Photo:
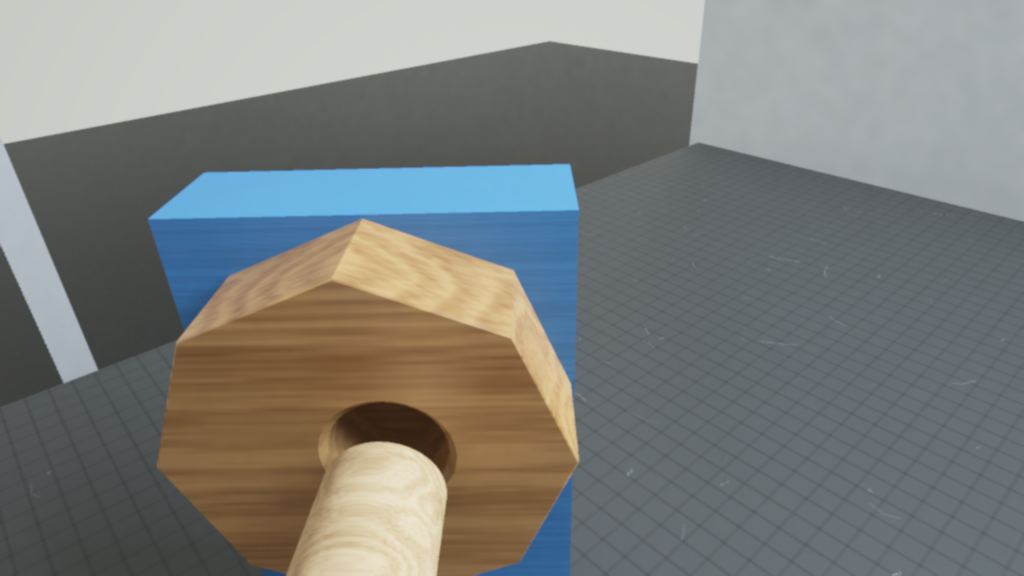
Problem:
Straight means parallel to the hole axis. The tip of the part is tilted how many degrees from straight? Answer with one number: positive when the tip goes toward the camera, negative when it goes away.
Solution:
-3.5°

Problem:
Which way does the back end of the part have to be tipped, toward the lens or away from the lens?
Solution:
Away from the lens

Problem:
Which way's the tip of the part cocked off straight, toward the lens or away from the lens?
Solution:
Away

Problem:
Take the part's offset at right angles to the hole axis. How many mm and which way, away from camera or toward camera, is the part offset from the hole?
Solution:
5 mm away from the camera.

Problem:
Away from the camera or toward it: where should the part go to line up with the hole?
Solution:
Toward it

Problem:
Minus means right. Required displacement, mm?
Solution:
1 mm

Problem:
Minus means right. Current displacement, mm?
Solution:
-1 mm
